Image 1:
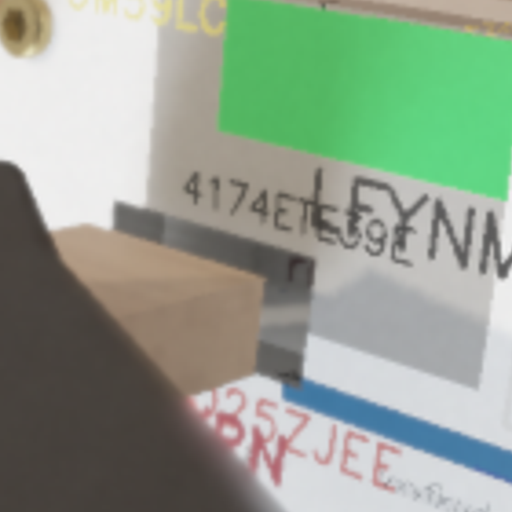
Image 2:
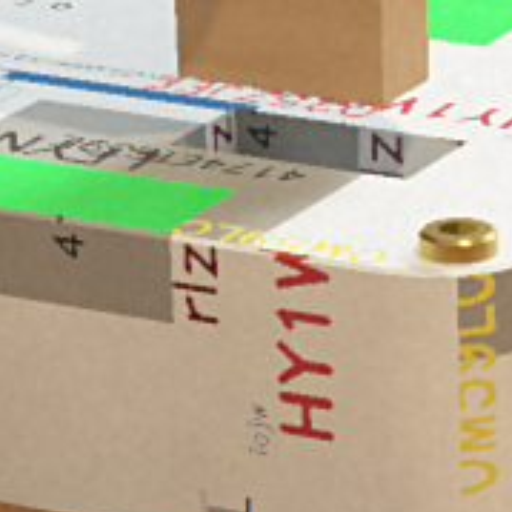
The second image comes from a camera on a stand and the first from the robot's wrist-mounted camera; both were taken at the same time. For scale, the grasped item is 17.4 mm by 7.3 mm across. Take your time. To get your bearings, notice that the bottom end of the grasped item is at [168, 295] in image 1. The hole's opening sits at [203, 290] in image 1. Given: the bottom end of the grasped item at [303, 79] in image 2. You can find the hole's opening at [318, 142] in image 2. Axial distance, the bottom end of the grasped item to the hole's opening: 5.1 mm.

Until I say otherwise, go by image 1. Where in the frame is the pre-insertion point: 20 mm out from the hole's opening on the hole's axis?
[15, 341]
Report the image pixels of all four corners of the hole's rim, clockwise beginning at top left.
[113, 198], [316, 258], [301, 390], [104, 318]
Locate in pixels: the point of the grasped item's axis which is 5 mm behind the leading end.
[123, 307]
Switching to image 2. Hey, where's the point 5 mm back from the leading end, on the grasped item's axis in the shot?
[301, 14]
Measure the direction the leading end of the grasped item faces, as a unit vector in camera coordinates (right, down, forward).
[-0.01, 0.91, 0.42]
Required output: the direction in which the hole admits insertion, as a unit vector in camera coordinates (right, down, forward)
[-0.01, 0.91, 0.41]
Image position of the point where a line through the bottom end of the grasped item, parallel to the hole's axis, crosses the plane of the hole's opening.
[305, 144]
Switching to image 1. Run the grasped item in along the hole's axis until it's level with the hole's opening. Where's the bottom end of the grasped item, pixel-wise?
[212, 284]
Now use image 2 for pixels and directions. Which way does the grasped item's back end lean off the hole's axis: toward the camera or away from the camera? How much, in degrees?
toward, 0.1°
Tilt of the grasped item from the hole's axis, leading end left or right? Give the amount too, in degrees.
left, 0.2°
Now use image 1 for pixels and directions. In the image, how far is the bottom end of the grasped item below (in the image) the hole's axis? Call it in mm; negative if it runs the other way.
-0.3
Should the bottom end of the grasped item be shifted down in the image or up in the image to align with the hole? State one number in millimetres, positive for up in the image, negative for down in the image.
-0.3
